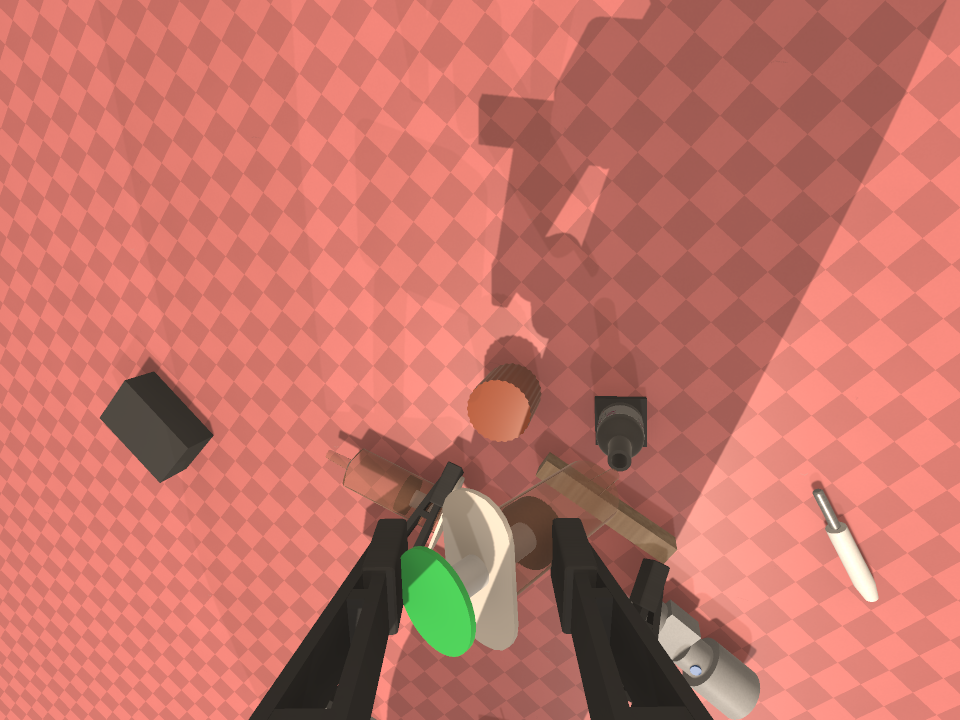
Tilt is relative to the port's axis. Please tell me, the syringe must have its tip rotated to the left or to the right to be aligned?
To the left.
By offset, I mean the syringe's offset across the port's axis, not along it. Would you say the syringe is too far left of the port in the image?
Yes
